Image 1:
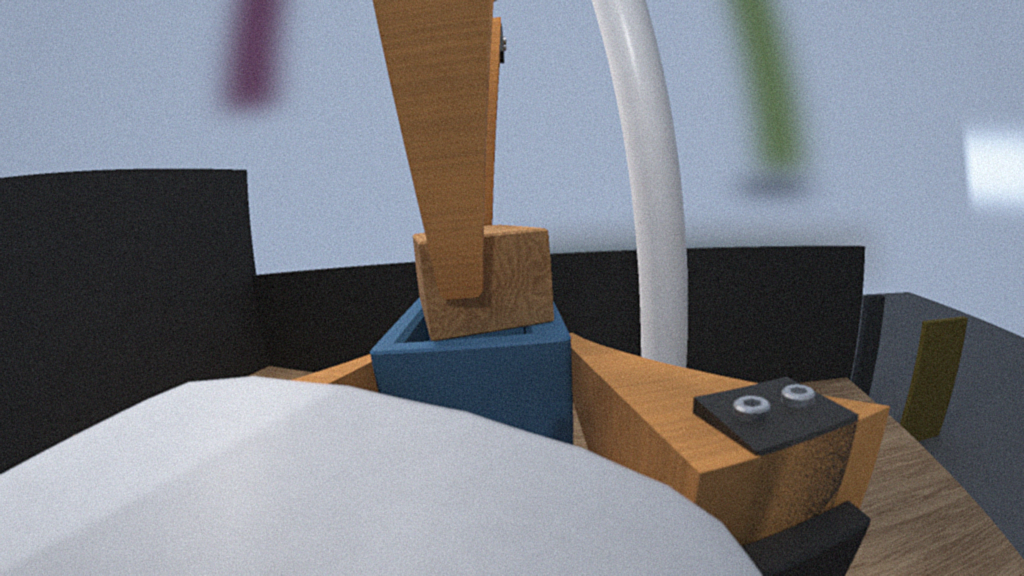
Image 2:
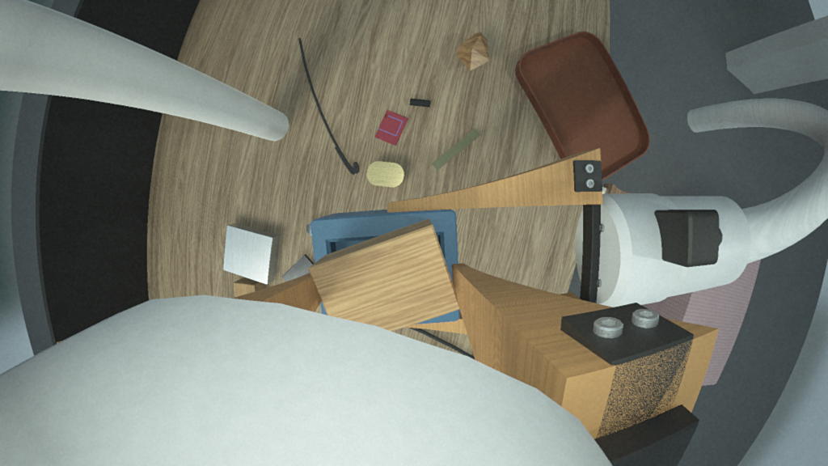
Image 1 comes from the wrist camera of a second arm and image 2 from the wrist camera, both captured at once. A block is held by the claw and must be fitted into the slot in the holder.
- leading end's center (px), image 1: (476, 311)
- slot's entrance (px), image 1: (470, 312)
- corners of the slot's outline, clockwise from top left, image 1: (433, 298), (520, 291), (526, 332), (400, 341)
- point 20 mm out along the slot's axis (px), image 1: (464, 262)
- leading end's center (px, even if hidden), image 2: (388, 272)
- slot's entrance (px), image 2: (386, 276)
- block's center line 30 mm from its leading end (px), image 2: (384, 289)
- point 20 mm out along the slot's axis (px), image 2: (383, 287)
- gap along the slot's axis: 0.6 mm
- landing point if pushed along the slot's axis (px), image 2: (389, 271)
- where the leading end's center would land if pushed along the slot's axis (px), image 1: (476, 312)

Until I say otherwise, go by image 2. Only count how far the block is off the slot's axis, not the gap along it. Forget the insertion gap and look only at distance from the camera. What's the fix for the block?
Move it away from the camera.

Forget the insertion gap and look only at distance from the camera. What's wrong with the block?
Too close to the camera.

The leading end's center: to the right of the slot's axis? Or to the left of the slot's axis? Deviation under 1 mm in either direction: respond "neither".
neither

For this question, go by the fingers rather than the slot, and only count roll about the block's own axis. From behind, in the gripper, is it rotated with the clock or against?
against

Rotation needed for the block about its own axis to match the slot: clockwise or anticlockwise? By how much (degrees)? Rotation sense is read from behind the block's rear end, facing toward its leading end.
clockwise, 16°
